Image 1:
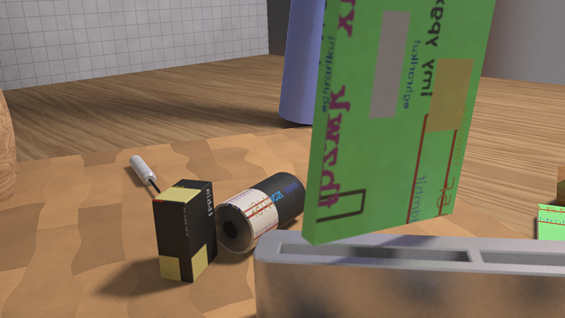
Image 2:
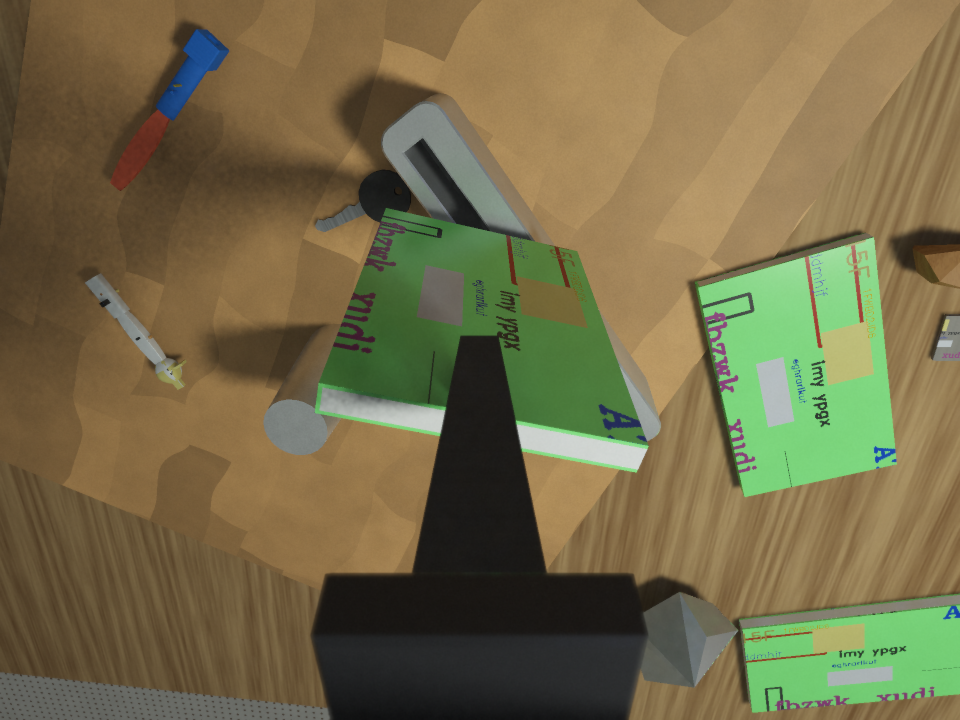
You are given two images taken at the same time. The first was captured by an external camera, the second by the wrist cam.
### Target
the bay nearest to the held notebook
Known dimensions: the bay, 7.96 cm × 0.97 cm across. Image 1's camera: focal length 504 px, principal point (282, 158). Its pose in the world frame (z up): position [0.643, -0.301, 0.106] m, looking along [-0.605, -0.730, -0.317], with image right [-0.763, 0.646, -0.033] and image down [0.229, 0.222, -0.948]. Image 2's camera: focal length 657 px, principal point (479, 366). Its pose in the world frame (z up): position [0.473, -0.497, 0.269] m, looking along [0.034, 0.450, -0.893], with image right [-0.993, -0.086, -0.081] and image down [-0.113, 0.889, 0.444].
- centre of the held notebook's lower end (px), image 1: (382, 224)
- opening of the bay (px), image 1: (371, 251)
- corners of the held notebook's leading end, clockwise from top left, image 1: (301, 236), (438, 206), (452, 213), (313, 245)
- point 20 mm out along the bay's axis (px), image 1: (372, 208)
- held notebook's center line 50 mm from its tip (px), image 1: (400, 109)
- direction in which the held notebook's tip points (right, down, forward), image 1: [-0.08, 0.95, 0.31]
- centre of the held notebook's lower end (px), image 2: (480, 239)
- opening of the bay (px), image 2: (472, 226)
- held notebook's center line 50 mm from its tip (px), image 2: (481, 291)
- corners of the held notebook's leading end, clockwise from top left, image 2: (386, 207), (577, 251), (571, 269), (382, 228)
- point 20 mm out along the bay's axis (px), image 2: (467, 239)
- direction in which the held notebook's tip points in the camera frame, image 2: [0.00, -0.51, 0.86]
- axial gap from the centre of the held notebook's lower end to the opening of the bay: 11.8 mm
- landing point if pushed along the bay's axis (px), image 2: (483, 232)
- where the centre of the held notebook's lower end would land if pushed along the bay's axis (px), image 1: (381, 248)

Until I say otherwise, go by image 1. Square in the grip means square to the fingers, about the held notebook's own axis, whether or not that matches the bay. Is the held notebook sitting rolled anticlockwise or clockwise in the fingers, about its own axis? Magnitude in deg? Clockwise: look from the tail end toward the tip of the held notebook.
clockwise, 13 deg

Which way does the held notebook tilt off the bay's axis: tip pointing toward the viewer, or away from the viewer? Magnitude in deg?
toward, 2 deg

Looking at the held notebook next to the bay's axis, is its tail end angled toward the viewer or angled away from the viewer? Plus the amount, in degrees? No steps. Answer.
away, 2 deg

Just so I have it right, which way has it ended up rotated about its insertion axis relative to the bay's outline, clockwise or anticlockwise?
Anticlockwise

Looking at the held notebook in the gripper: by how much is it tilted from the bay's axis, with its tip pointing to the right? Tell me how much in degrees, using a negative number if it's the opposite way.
-6

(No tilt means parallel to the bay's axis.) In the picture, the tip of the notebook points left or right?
left

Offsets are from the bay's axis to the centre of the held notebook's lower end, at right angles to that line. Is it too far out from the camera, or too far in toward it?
Too far out from the camera, 2.6 mm.

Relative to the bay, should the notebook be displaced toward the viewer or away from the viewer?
Toward the viewer

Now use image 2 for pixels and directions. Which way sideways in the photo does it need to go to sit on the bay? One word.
left
